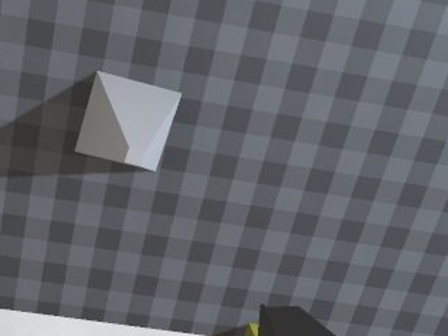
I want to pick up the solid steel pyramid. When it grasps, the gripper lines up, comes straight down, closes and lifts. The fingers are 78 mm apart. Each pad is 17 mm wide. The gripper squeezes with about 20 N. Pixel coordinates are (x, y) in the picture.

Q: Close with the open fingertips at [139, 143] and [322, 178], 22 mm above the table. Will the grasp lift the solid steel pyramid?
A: No.
